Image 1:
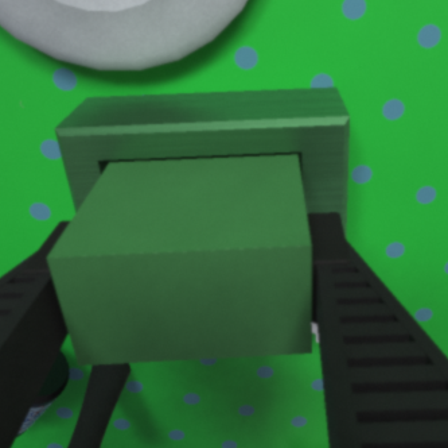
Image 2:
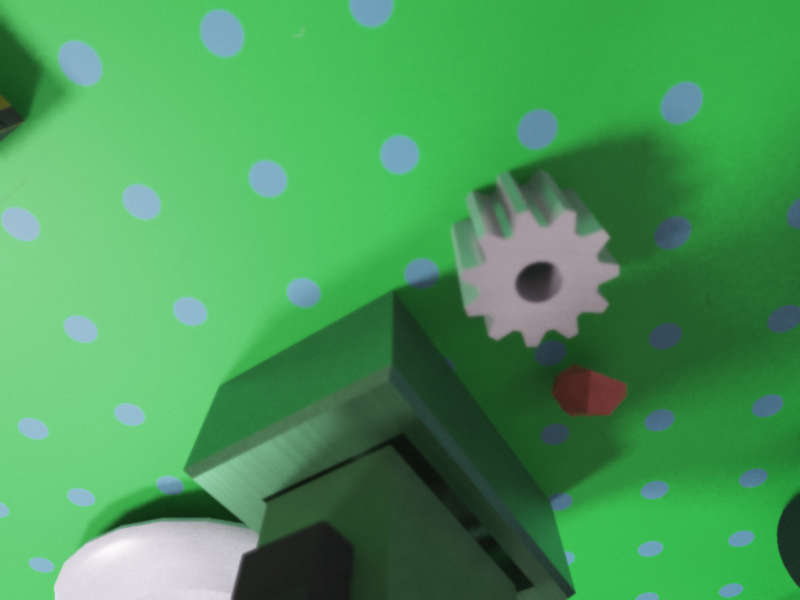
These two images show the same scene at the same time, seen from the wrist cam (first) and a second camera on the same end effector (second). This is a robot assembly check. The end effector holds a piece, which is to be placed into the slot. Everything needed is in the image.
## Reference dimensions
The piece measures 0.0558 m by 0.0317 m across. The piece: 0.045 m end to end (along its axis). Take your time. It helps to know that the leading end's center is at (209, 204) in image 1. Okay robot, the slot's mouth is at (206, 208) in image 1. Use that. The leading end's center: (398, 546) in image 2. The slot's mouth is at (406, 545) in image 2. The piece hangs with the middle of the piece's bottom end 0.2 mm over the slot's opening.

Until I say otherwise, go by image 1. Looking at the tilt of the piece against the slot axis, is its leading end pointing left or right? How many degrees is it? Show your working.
Leading end at (209, 204)
30 mm back along its center line: (196, 267)
If it were straight, that would be at (196, 267)
The difference has a component of 0.1 px left
At about 3.98 px/mm, that's 0.1 / 3.98 = 0.0 mm
Its tail end leans asin(0.0 / 30) = 0° that way
So: 0°
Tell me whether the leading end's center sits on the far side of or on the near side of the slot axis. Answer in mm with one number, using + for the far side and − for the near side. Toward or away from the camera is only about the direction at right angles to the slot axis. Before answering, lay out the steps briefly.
Image 1: leading end at (209, 204), slot at (206, 208)
Image 2: leading end at (398, 546), slot at (406, 545)
Let g be the gap along the axis, d the offset away from image 1's camera, and s the offset to the right in image 1
s ≈ 0.6 mm
In image 1 it looks -1.4 mm out along the axis: 0.54 g + 0.84 d = -1.4
In image 2 it looks 0.1 mm out along the axis: 0.81 g - 0.16 d - 0.56 s = 0.1
Solving: g = 0.2 mm, d = -1.8 mm
So: -1.8
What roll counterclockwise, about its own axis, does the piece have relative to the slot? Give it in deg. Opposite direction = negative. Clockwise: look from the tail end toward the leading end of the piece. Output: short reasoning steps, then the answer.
Across its leading end, its midline runs from (118, 208) to (298, 200)
Matched to the slot, that would run from (118, 208) to (298, 200)
So it's rolled about 0°
So: 0
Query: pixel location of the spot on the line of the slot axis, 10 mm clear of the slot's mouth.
(202, 226)
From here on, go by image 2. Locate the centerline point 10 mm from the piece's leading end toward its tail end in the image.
(398, 587)
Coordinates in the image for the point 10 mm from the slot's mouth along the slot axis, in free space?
(407, 586)
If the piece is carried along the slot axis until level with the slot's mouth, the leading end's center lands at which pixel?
(398, 545)
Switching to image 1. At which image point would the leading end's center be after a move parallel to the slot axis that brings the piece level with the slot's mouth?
(209, 204)
